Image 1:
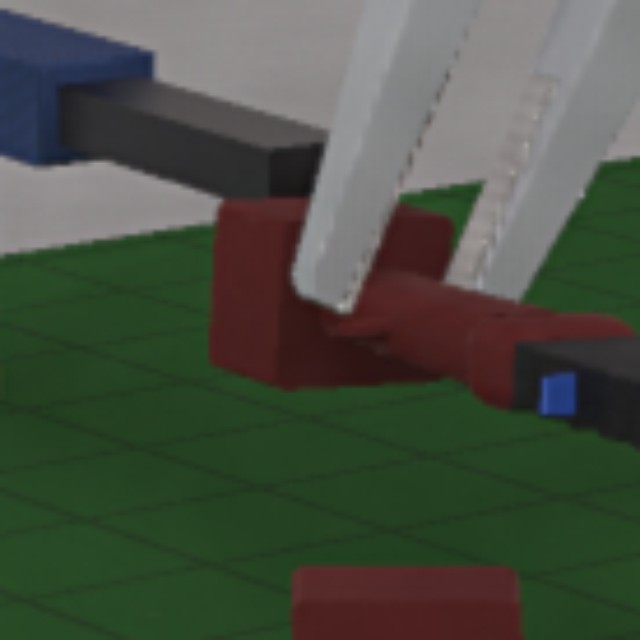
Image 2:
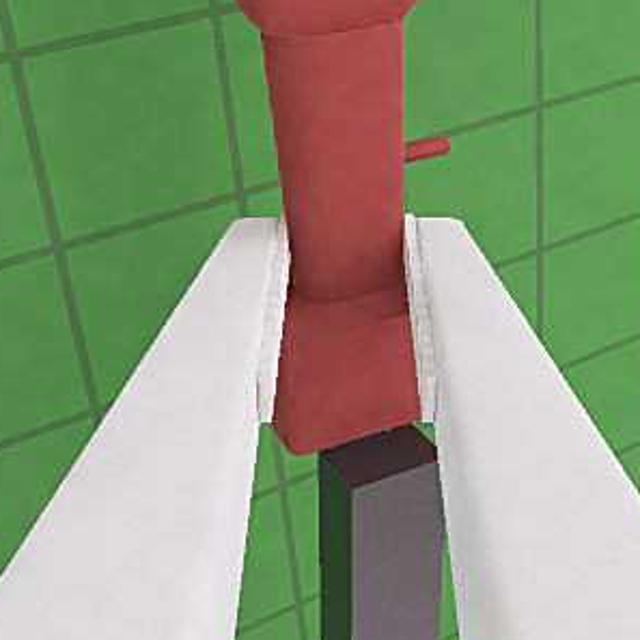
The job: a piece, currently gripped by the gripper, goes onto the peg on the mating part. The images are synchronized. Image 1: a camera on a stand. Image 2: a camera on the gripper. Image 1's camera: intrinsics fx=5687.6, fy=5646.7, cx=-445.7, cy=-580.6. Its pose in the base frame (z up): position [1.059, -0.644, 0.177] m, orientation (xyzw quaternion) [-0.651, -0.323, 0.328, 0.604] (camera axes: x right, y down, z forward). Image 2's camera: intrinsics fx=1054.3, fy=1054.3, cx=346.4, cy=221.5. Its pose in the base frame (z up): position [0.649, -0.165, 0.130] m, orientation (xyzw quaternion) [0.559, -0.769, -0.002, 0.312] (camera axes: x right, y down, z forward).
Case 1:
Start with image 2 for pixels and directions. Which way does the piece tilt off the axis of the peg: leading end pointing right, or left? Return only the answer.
right
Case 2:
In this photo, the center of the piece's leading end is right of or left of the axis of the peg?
left
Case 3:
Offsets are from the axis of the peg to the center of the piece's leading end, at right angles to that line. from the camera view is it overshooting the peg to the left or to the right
to the left
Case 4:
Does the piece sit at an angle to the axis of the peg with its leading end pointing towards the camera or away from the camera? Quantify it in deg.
away, 1.1 degrees
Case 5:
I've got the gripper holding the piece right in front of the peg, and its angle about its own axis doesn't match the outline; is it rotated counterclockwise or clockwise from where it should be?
It's rotated 5.3° clockwise from where it should be.
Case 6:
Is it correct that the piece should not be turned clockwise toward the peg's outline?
Yes
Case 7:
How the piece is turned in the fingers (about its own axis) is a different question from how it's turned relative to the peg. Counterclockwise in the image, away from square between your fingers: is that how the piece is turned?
Yes
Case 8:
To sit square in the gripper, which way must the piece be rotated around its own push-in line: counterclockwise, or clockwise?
It must be rotated clockwise, by 23.3 degrees.
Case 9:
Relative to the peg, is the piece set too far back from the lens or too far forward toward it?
Too far back from the lens, 12 mm.
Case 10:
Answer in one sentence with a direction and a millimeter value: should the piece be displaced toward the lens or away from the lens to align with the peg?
It should be displaced 12 mm toward the lens.
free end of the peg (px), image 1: (313, 176)
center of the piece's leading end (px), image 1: (295, 280)
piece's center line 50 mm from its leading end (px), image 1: (557, 363)
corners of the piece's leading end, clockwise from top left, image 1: (215, 200), (383, 194), (374, 358), (206, 367)
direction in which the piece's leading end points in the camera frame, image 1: [-0.45, -0.05, 0.89]
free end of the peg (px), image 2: (382, 453)
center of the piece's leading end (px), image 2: (356, 387)
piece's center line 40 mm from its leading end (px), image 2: (335, 58)
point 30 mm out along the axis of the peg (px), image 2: (386, 197)
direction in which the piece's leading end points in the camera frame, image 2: [0.06, 0.91, 0.42]
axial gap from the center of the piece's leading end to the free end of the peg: 1 mm
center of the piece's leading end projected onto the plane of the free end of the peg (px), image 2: (356, 393)
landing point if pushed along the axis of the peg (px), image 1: (291, 278)
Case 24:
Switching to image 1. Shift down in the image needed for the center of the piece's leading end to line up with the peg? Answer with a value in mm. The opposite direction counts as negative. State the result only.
-12
